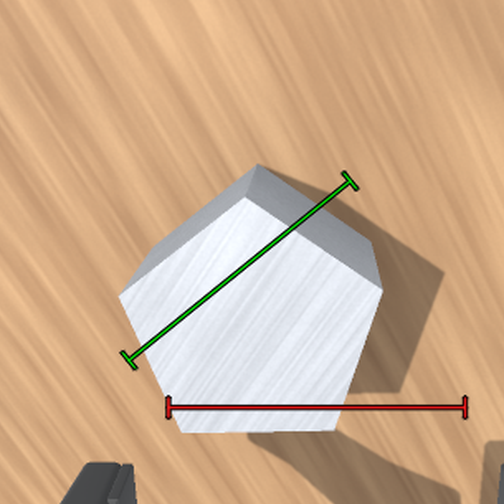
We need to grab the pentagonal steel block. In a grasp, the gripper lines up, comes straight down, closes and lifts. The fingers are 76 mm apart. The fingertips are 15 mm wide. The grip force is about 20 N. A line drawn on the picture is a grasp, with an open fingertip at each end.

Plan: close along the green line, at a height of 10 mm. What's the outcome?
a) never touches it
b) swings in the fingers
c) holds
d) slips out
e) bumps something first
c
